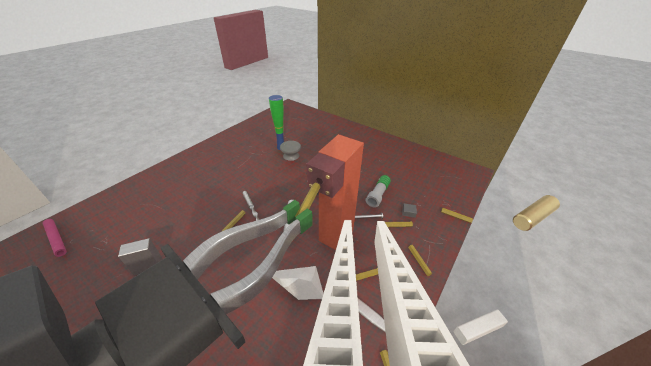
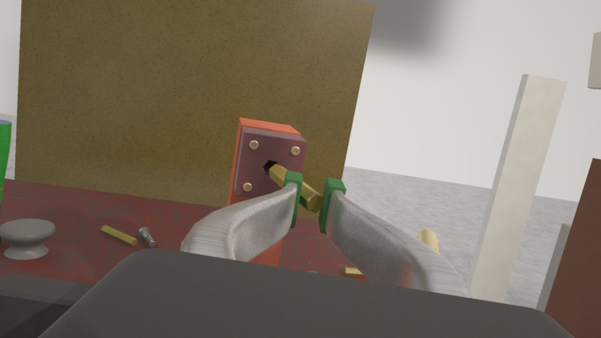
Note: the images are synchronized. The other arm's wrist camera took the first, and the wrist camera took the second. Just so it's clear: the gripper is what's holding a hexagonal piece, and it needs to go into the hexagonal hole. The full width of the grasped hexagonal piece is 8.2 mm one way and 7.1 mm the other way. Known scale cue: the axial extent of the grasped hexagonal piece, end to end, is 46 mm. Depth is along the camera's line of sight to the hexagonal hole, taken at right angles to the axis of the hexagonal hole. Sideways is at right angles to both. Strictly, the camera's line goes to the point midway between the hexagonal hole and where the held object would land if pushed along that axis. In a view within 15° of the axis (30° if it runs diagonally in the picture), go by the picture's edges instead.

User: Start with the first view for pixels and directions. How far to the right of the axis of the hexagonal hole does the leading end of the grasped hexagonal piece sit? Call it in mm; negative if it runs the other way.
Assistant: 1.1
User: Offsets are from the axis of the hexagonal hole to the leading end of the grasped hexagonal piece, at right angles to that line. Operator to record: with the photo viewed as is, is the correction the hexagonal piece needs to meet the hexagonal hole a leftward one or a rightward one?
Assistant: Leftward
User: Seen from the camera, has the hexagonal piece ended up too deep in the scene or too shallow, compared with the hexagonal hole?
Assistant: Too shallow
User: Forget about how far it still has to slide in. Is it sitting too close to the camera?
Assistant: Yes
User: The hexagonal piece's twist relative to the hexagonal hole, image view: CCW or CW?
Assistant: CW
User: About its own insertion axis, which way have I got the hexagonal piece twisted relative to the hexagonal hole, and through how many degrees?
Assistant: Clockwise, through 15 degrees.
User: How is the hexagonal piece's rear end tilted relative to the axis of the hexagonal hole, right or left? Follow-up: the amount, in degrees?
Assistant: right, 12 degrees
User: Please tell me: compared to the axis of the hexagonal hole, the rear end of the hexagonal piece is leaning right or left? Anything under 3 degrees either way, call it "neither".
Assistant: right
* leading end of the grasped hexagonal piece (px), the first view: x=316, y=185
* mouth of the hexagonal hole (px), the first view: x=319, y=181
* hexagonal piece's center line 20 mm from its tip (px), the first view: x=309, y=198
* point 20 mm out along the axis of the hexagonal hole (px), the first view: x=308, y=192
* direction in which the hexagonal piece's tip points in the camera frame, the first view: [0.32, -0.63, 0.71]
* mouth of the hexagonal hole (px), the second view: x=271, y=168
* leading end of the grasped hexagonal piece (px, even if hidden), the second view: x=275, y=171
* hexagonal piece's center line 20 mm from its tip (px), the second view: x=290, y=183
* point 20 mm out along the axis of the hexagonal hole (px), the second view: x=276, y=177
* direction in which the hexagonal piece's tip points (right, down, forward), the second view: [-0.39, -0.26, 0.88]
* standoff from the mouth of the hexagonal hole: 7.1 mm
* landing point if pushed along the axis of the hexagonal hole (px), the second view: x=274, y=168
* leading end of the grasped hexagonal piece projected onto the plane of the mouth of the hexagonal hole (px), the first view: x=320, y=181
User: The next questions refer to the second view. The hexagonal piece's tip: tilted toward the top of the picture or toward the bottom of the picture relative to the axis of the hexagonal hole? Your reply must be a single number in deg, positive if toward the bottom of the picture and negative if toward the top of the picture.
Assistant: -3
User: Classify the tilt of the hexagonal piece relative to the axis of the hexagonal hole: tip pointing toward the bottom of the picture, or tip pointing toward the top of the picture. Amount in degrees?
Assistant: up, 3 degrees
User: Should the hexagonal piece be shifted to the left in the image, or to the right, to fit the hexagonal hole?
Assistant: It should be shifted to the left.
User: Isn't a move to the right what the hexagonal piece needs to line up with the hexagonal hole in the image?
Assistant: No
